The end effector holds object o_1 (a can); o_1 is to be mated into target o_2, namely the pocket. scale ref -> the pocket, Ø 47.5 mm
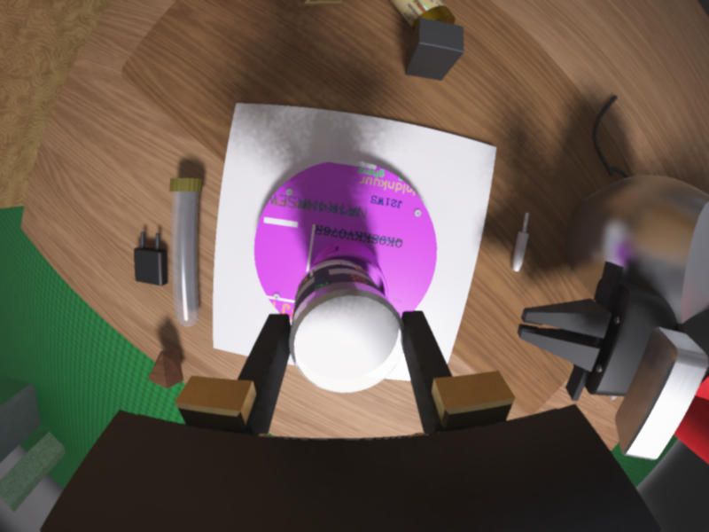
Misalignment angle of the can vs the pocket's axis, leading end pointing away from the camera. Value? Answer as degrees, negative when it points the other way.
1.0
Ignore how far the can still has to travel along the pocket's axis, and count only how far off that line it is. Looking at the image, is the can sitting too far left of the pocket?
Yes
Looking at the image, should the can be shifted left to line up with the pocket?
No
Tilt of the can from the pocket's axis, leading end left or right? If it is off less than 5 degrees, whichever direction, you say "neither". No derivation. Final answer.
Left
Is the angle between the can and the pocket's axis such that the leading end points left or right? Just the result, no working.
Left
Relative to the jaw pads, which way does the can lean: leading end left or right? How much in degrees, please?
7.7 degrees left
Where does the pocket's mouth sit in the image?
(344, 296)
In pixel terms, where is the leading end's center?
(335, 298)
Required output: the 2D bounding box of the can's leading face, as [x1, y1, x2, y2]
[299, 262, 372, 332]
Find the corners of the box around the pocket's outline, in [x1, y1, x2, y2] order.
[303, 255, 385, 333]
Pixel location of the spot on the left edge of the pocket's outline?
(304, 291)
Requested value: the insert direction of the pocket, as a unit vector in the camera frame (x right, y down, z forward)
[-0.01, -0.22, 0.98]
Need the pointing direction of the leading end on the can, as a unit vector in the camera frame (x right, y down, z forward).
[-0.15, -0.21, 0.97]
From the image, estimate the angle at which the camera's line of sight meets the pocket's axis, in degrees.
18.2
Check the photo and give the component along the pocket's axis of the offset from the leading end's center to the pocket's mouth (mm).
5
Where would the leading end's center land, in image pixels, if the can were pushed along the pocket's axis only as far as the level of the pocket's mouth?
(336, 296)
